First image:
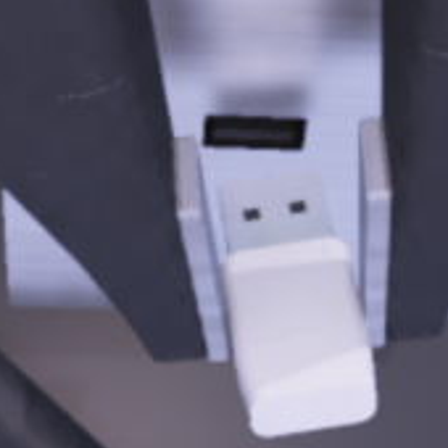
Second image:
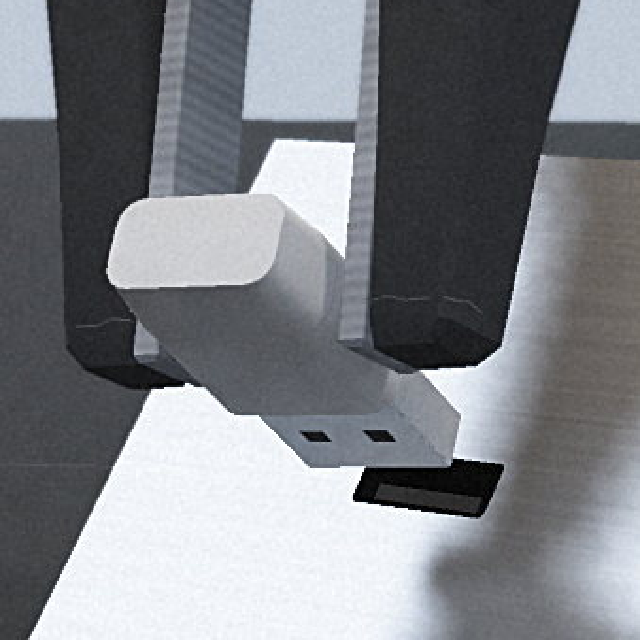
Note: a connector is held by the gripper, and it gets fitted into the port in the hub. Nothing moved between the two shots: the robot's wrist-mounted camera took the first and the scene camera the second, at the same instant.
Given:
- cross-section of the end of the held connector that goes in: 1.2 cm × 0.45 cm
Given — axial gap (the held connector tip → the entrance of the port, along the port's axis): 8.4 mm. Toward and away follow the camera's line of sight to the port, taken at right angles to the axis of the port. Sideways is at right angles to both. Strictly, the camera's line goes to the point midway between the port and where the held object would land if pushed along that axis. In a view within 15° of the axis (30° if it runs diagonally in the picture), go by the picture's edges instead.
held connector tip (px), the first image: (268, 188)
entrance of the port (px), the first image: (254, 133)
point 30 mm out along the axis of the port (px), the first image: (268, 307)
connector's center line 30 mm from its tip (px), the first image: (310, 393)
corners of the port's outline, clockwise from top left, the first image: (204, 113), (308, 118), (303, 151), (201, 147)
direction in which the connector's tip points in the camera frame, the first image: [-0.13, -0.83, 0.54]
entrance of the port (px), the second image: (427, 483)
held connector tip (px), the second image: (384, 441)
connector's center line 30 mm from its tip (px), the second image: (208, 255)
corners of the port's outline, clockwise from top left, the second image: (374, 447), (506, 464), (481, 519), (349, 501)
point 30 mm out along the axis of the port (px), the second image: (240, 261)
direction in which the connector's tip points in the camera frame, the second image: [0.49, 0.44, 0.75]
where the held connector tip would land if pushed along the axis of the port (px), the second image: (434, 501)
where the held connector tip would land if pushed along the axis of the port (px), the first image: (264, 143)

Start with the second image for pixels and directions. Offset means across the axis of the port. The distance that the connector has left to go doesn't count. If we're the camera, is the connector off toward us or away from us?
toward us

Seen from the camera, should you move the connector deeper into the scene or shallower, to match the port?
Deeper

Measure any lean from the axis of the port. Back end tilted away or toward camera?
toward

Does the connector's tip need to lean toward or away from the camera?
It needs to lean toward the camera.

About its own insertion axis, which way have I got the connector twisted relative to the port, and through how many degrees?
Counterclockwise, through 10 degrees.

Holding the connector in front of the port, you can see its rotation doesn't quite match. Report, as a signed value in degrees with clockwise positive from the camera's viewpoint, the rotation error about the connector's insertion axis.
-10 degrees

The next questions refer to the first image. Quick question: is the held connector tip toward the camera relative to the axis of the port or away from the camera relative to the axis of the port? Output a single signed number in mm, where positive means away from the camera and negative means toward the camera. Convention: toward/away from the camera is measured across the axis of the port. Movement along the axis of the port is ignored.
2

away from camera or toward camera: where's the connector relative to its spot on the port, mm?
away from camera, 2 mm
